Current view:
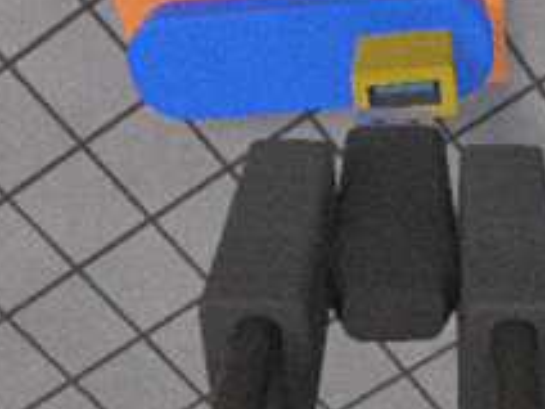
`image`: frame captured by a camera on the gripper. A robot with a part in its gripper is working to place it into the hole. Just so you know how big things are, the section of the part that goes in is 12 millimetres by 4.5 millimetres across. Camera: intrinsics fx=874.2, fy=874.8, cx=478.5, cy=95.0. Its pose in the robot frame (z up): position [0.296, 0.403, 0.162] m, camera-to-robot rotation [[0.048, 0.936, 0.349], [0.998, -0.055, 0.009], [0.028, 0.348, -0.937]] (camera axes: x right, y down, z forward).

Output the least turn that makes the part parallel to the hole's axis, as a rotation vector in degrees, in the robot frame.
[3, 11, -1]
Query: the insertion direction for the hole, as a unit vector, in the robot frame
[-0.19, -0.01, -0.98]
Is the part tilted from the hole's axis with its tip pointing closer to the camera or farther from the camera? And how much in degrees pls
11 degrees farther
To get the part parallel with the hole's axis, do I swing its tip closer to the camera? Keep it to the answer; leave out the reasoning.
yes
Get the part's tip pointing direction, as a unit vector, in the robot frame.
[0.00, -0.06, -1.00]
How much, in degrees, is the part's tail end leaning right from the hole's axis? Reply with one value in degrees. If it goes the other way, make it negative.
1
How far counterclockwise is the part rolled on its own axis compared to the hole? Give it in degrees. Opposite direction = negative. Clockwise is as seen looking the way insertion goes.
-7
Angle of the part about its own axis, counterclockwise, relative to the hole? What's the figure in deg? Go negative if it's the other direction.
-7
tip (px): x=395, y=121
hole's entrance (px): x=404, y=95
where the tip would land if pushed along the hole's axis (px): x=397, y=95
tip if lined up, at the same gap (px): x=403, y=121
